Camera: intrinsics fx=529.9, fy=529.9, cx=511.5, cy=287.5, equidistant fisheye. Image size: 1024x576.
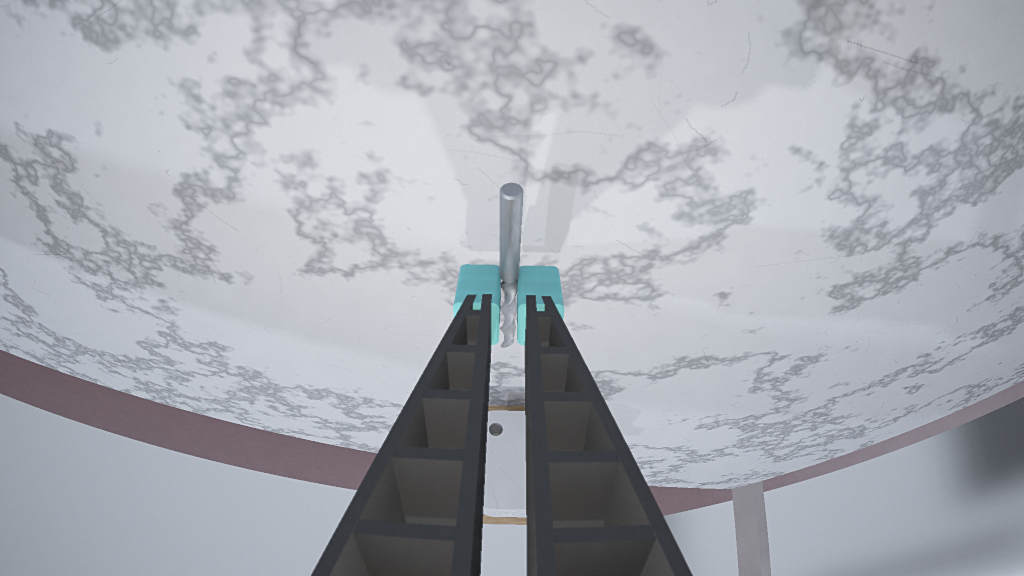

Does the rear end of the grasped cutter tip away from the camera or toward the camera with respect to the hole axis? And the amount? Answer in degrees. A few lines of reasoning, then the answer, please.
Leading end at (507, 343)
50 mm back along its center line: (510, 243)
If it were straight, that would be at (509, 244)
The difference has a component of 1.3 px away from the camera
At about 3.69 px/mm, that's 1.3 / 3.69 = 0.4 mm
Its rear end leans asin(0.4 / 50) = 0° that way
Final answer: 0°
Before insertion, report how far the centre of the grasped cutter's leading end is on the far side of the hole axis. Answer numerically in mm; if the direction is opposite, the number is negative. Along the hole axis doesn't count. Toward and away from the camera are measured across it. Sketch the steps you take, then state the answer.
Leading end at (507, 343), hole at (495, 429)
Gap along the axis ≈ 73.7 mm
Pushed straight in, it lands at (506, 417)
Its miss has a component of 11.7 px away from the camera
Scale that way ≈ 2.24 px/mm
Offset = 11.7 / 2.24 = 5.2 mm
Final answer: +5.2
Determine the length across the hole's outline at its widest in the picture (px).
14 px
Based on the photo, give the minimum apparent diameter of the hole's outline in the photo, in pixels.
13 px
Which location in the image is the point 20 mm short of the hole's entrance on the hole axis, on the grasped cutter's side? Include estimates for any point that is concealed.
(495, 415)
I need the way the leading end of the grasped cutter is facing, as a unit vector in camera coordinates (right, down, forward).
[-0.02, 0.53, 0.85]
